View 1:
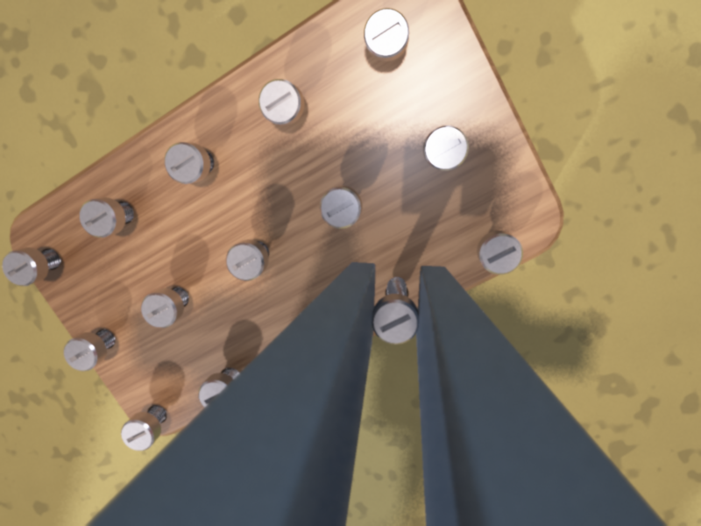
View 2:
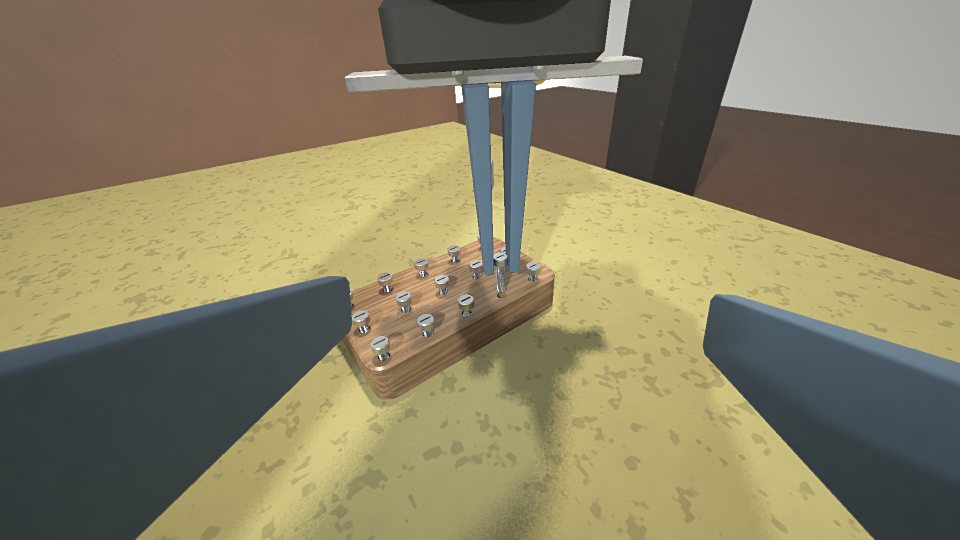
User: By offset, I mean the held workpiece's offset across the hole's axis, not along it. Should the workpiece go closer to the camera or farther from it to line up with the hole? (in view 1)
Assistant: Farther
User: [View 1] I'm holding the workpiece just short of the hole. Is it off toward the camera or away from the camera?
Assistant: It's off toward the camera.
